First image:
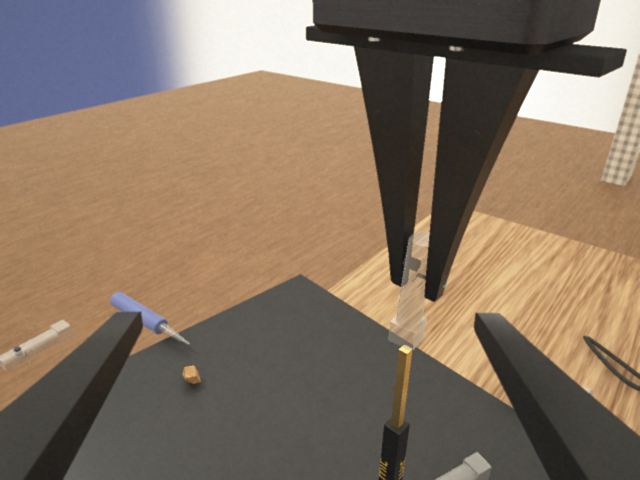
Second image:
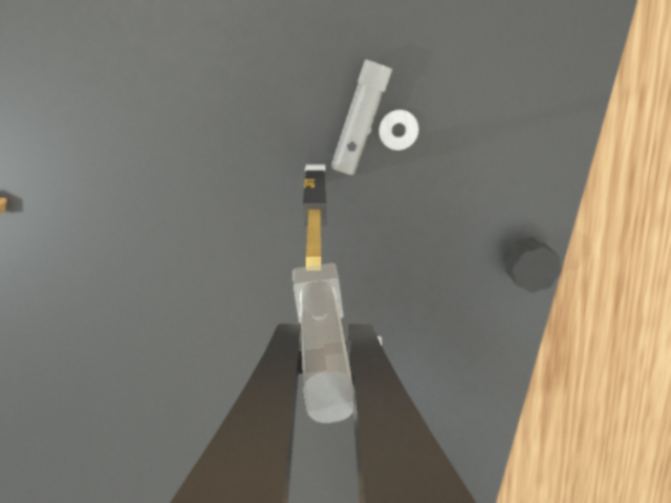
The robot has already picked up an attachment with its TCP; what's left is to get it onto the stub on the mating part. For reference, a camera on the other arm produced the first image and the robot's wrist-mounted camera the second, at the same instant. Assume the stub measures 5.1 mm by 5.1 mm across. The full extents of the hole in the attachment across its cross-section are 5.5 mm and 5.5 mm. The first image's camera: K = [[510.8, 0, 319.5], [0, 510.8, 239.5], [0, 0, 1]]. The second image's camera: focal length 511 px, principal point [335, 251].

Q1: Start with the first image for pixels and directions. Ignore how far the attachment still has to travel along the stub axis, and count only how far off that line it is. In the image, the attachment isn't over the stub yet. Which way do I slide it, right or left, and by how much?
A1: Right, 0.7 mm
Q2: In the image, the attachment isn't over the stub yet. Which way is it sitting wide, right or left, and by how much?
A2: Left, 0.7 mm
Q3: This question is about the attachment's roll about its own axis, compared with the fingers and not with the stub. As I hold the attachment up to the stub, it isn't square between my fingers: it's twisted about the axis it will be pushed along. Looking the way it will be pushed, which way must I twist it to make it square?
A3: Clockwise
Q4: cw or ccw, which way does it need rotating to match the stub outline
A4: cw
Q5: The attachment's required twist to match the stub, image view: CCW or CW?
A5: CW
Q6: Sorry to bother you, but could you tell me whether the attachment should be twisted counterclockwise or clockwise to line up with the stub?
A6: Clockwise
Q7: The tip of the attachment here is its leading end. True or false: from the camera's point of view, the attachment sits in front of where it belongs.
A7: True
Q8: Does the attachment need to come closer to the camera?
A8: No.
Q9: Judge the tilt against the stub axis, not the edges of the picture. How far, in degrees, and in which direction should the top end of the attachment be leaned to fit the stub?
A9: 3° to the left
